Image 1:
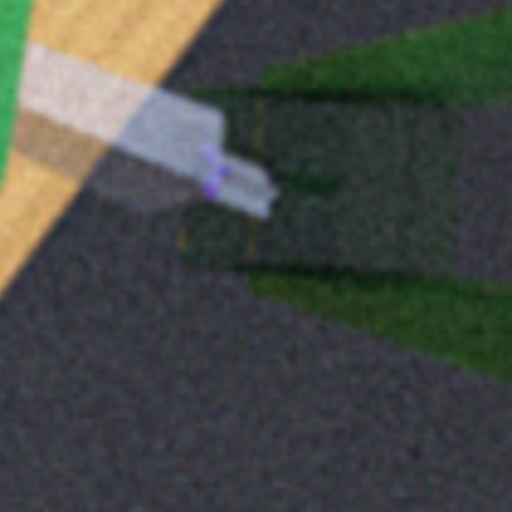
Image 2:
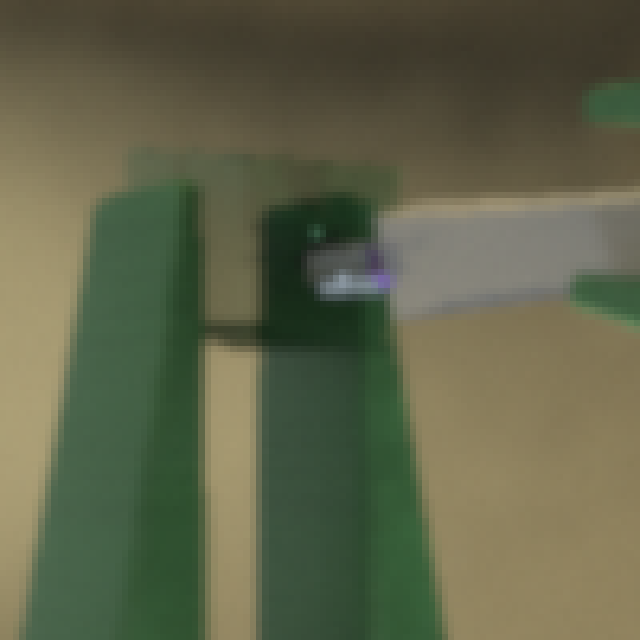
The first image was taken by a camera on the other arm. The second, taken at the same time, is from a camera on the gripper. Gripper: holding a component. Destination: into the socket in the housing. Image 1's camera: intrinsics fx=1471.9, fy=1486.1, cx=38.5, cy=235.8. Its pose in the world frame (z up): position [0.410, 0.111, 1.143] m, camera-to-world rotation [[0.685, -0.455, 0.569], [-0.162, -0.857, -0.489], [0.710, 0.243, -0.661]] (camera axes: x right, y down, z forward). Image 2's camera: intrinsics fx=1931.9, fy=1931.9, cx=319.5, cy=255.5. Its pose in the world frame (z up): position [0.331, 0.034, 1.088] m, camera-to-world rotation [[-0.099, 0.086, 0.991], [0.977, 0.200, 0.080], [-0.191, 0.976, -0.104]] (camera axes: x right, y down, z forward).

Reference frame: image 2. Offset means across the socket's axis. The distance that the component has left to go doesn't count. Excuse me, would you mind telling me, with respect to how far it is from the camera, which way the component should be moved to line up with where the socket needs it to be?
Farther from the camera
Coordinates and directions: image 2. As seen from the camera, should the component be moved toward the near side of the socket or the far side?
far
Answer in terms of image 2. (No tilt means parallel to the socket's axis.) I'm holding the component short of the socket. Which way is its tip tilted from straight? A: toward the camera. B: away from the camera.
A
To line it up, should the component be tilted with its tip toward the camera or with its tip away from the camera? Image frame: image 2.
Tilt it 13° with its tip away from the camera.
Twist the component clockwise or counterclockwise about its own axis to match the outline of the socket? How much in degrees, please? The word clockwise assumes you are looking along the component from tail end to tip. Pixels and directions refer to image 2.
Hard to tell from this view: probably between 39° clockwise and 11° clockwise. A closer look or another angle would help.
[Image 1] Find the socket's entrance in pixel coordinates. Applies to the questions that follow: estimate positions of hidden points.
(260, 180)
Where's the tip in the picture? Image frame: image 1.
(260, 197)
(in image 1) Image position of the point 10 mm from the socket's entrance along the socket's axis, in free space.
(197, 177)
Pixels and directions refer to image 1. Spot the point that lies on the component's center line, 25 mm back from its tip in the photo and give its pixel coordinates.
(55, 111)
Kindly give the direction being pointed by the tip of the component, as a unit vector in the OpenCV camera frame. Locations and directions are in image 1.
[0.72, 0.24, 0.65]
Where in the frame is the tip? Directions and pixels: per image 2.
(319, 269)
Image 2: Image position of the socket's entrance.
(322, 255)
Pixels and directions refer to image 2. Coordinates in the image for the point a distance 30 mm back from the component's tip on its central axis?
(603, 242)
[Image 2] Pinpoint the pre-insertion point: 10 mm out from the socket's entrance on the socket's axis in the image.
(386, 264)
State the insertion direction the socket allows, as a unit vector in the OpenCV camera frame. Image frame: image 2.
[-0.54, -0.08, 0.84]
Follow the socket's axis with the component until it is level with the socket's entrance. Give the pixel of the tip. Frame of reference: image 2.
(307, 268)
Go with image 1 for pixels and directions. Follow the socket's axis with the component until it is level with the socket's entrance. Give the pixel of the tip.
(271, 197)
